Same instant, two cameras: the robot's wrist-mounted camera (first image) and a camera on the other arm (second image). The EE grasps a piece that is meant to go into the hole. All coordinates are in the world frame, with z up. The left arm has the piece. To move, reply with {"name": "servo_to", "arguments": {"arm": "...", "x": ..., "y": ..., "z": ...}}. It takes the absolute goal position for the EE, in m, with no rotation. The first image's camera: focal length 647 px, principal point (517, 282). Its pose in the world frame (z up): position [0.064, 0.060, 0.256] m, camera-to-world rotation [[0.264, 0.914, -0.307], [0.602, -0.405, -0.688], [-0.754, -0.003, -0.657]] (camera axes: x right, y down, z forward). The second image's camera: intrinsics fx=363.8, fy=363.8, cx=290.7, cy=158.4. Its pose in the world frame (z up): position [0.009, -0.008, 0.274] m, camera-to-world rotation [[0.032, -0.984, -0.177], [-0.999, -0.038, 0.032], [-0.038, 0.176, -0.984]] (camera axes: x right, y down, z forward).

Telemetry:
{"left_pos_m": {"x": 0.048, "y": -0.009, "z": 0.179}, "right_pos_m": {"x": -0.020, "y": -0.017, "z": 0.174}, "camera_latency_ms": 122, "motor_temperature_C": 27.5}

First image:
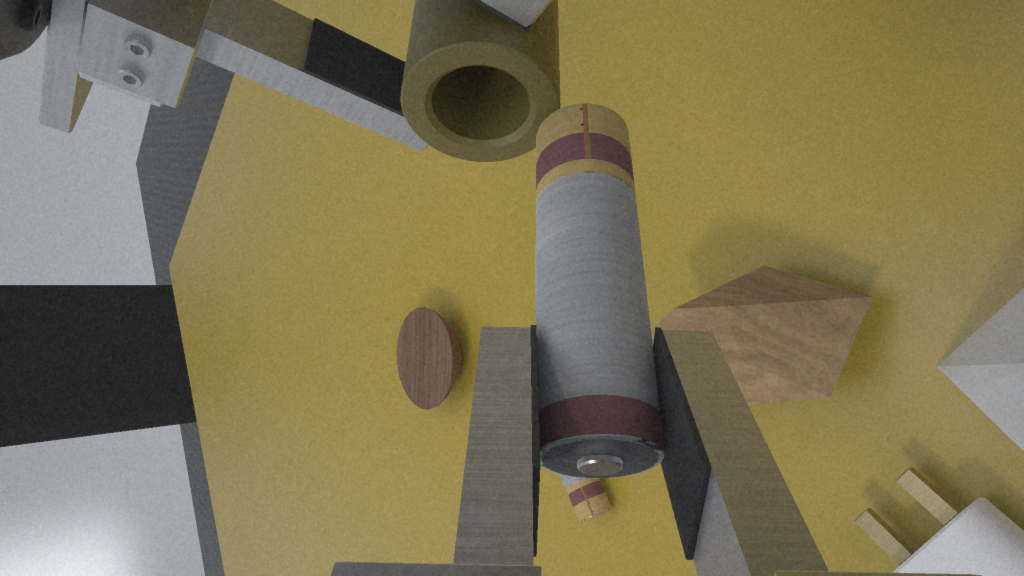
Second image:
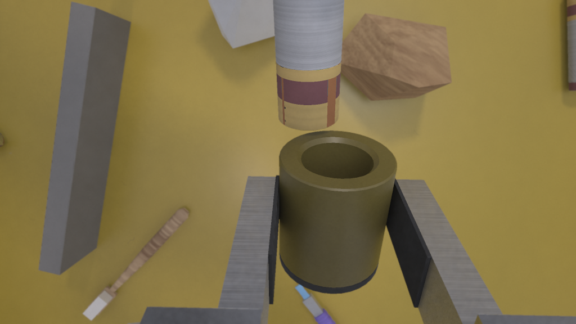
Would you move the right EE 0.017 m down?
{"name": "servo_to", "arguments": {"arm": "right", "x": -0.020, "y": -0.017, "z": 0.157}}
